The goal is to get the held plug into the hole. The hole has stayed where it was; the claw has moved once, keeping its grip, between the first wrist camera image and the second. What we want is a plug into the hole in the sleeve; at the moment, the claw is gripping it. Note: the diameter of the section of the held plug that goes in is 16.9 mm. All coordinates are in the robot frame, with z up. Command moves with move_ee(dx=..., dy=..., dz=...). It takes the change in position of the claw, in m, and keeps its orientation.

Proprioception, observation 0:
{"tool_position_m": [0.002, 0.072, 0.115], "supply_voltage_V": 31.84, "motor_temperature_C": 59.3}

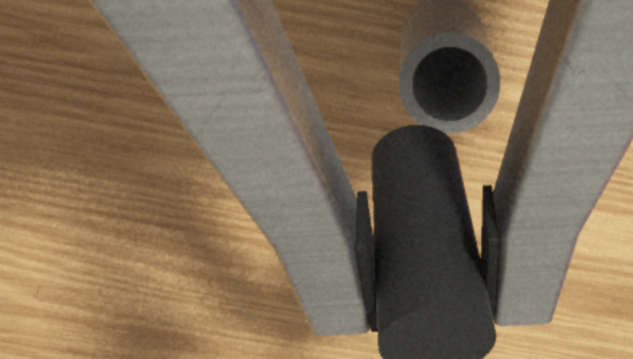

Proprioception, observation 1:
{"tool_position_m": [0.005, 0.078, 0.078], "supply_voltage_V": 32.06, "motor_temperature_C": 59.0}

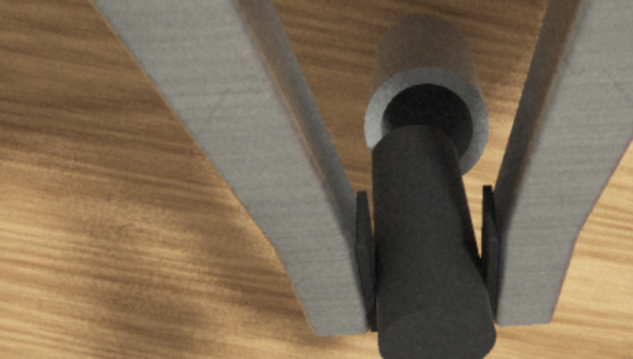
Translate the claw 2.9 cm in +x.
move_ee(dx=0.029, dy=0.000, dz=0.000)
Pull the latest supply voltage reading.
32.06 V
